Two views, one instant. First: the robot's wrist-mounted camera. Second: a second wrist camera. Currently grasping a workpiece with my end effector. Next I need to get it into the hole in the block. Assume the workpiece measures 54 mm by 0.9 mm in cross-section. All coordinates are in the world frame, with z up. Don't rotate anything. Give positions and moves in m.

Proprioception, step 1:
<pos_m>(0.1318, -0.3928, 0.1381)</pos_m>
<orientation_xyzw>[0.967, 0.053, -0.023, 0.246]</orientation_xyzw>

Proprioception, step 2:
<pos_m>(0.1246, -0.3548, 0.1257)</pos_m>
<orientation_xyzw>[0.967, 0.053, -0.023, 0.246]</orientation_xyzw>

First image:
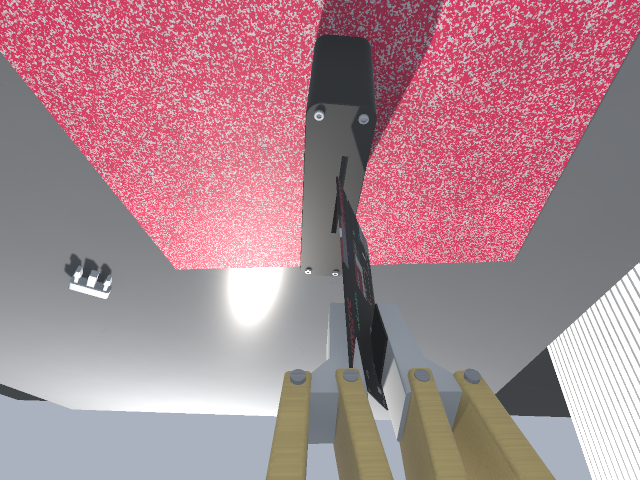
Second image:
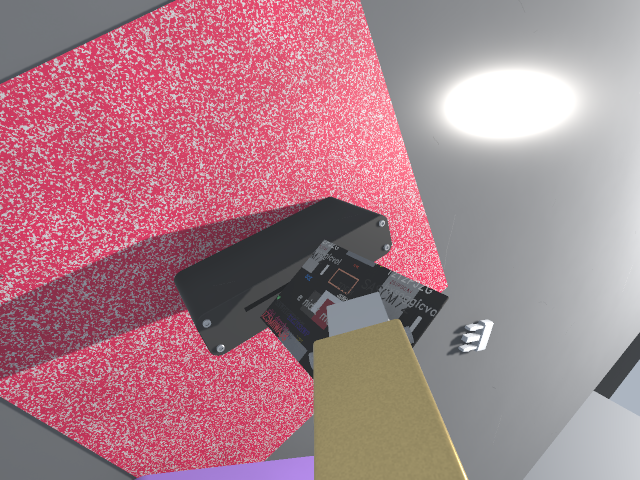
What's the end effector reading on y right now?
-0.3548

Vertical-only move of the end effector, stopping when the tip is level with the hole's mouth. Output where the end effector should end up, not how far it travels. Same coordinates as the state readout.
(0.1246, -0.3548, 0.1179)

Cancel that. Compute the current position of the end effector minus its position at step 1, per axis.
(-0.0072, 0.0380, -0.0124)

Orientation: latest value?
[0.967, 0.053, -0.023, 0.246]
